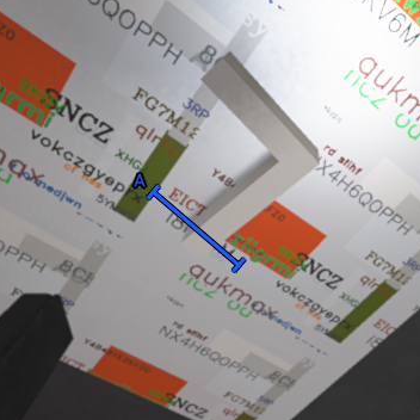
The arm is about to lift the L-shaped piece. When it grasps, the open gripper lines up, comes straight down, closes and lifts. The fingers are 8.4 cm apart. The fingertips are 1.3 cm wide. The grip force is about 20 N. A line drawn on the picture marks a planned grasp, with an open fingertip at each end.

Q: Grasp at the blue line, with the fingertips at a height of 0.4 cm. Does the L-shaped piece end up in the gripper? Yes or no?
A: Yes
